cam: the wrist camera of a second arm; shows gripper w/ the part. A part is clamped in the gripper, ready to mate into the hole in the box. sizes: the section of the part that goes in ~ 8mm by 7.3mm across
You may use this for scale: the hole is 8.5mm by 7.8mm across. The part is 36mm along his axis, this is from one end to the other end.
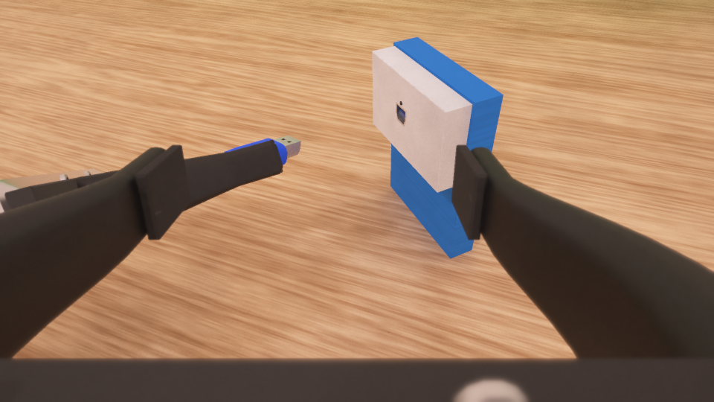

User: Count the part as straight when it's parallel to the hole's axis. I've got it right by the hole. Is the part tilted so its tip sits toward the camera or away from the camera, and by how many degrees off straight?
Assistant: Tip away from the camera, 34.2°
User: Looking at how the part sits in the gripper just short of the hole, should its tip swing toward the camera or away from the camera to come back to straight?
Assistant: Its tip should swing 34.2° toward the camera.
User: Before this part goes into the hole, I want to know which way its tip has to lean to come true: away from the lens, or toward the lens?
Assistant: Toward the lens
